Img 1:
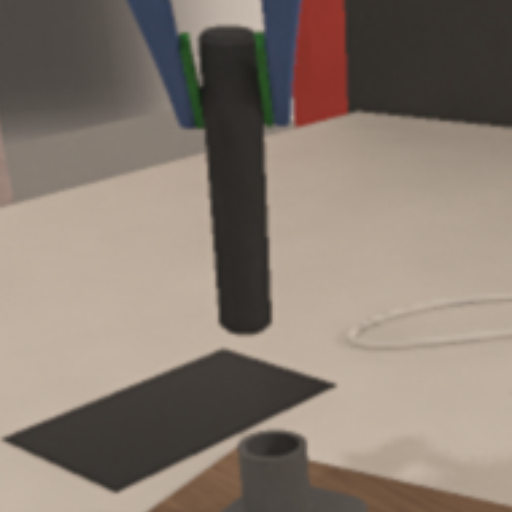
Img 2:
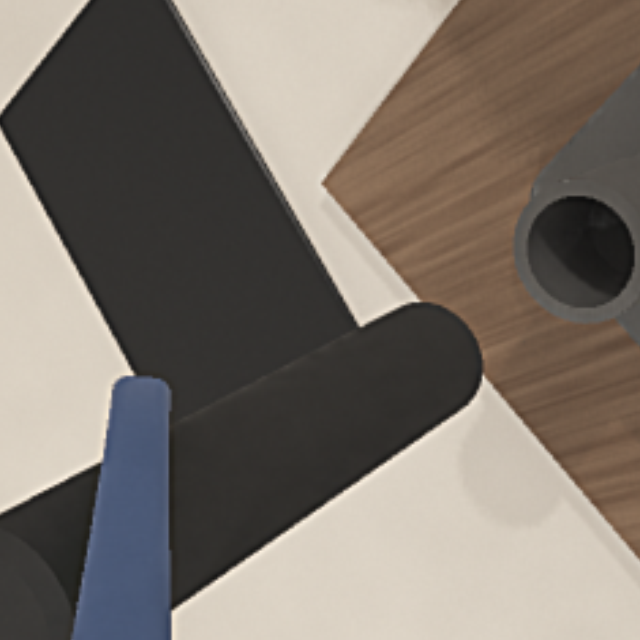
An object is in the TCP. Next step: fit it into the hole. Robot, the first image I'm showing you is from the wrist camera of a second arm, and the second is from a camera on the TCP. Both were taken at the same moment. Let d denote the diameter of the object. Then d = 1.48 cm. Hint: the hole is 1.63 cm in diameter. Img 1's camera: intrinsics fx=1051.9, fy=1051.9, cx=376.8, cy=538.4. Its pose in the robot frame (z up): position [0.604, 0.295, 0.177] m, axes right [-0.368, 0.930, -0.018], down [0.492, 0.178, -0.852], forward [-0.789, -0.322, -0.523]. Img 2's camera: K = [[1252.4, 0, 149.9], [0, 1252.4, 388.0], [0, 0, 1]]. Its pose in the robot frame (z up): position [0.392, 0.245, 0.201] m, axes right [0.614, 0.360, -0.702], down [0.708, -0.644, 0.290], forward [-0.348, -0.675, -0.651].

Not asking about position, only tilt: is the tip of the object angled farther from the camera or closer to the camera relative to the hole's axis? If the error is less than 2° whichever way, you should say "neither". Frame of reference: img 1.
Farther
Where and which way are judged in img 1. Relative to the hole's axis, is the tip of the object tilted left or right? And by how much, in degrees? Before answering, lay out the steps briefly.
Tip at (245, 326)
50 mm back along its center line: (235, 142)
If it were straight, that would be at (229, 137)
The difference has a component of 5.2 px right
At about 4.0 px/mm, that's 5.2 / 4.0 = 1.3 mm
Its rear end leans asin(1.3 / 50) = 1° that way, so its tip points left
=> Left, 1°
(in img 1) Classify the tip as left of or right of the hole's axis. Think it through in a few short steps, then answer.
Tip at (245, 326), hole at (272, 444)
Gap along the axis ≈ 37.5 mm
Pushed straight in, it lands at (256, 447)
Its miss has a component of 16.0 px left
Scale that way ≈ 3.38 px/mm
Offset = 16.0 / 3.38 = 4.7 mm
=> Left
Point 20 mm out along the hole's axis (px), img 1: (267, 382)
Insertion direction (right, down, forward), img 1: [0.02, 0.85, 0.52]
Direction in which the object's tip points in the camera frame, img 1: [-0.02, 0.80, 0.60]
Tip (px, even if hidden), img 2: (432, 356)
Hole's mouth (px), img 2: (579, 252)
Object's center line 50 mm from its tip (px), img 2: (189, 503)
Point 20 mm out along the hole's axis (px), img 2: (506, 285)
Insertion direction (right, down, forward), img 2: [0.70, -0.29, 0.65]
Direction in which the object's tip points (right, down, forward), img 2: [0.62, -0.30, 0.72]
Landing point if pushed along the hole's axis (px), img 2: (577, 285)
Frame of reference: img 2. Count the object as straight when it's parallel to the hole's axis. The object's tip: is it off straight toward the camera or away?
Away, by 6°.
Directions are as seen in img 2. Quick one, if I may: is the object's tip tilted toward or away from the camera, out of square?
Away
